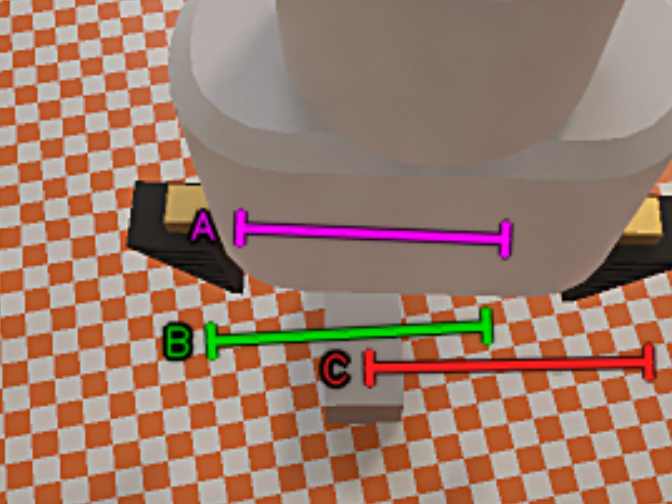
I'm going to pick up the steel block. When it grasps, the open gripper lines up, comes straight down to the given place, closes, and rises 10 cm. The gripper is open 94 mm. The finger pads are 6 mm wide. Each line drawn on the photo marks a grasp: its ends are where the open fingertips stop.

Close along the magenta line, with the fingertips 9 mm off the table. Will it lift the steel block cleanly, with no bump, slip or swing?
No
